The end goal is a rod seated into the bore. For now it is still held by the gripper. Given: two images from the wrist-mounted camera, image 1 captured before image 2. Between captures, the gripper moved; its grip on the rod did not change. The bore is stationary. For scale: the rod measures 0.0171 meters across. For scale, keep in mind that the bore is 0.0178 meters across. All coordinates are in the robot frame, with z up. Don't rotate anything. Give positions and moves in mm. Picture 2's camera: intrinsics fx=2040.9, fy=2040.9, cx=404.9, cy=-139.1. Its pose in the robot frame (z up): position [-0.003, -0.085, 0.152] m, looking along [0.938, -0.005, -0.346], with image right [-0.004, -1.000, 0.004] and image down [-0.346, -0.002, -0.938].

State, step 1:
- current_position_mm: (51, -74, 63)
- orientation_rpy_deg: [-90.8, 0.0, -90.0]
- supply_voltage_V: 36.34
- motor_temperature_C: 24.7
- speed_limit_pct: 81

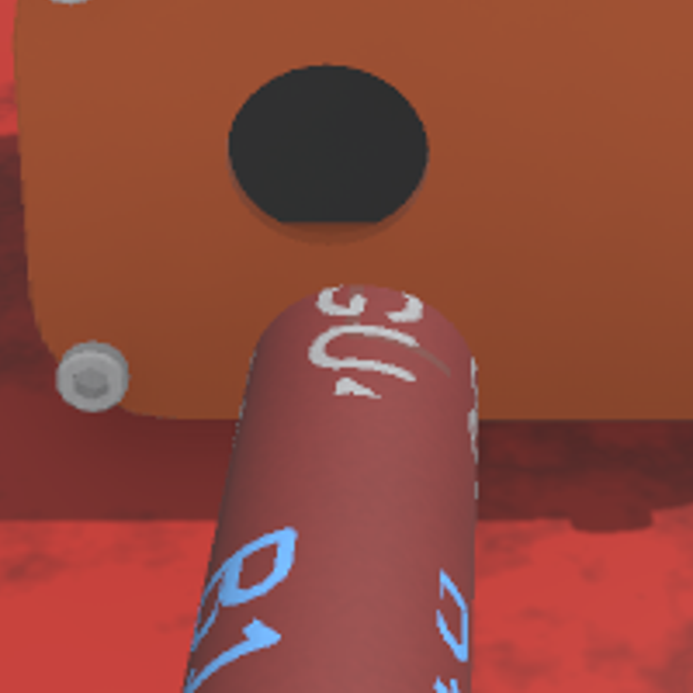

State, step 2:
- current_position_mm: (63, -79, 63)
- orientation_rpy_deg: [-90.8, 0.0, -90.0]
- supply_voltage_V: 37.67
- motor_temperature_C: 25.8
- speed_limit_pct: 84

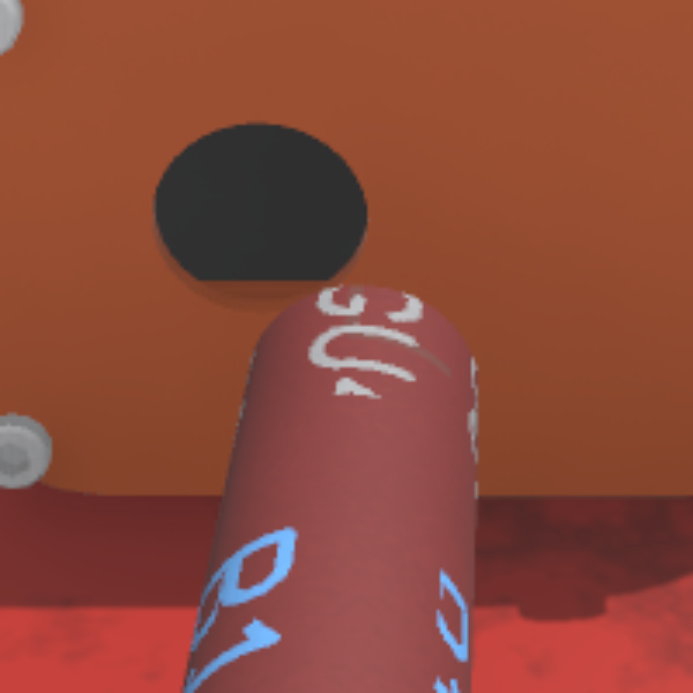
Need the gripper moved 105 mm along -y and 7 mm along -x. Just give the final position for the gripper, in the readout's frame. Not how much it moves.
(56, -184, 63)
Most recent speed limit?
84%
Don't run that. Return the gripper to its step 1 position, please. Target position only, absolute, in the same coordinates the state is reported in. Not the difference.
(51, -74, 63)
